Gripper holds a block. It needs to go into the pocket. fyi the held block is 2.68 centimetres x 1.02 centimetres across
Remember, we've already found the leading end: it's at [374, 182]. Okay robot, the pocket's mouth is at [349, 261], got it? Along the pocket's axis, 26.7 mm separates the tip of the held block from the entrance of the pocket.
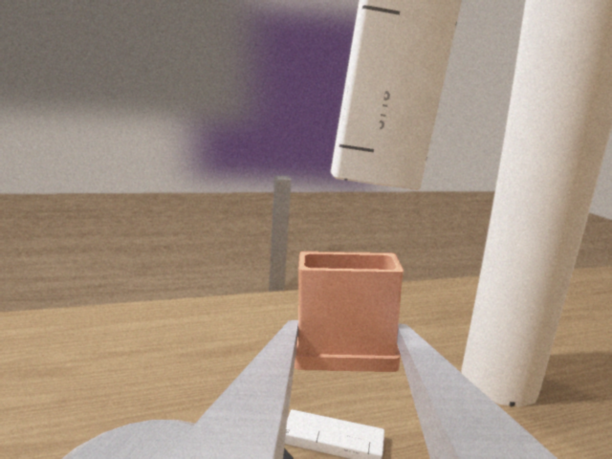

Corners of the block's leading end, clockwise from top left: [332, 174], [410, 185], [418, 190], [335, 178]
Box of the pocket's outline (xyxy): [304, 253, 397, 269]
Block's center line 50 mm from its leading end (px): [408, 7]
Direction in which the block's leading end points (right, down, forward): [-0.15, 0.95, 0.26]
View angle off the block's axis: 82°
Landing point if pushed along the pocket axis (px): [369, 262]
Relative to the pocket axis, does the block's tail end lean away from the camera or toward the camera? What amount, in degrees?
Away, 3°
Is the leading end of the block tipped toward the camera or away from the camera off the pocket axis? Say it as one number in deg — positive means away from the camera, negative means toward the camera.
-3
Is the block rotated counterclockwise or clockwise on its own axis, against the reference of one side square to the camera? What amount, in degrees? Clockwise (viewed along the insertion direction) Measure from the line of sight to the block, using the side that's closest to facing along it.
Counterclockwise, 13°
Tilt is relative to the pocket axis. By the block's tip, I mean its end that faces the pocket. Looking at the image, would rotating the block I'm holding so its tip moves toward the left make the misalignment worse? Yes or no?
Yes
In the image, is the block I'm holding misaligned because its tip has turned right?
No
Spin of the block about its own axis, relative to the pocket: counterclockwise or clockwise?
Counterclockwise
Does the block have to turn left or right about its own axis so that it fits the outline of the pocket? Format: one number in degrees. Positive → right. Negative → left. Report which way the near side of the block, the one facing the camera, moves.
-4
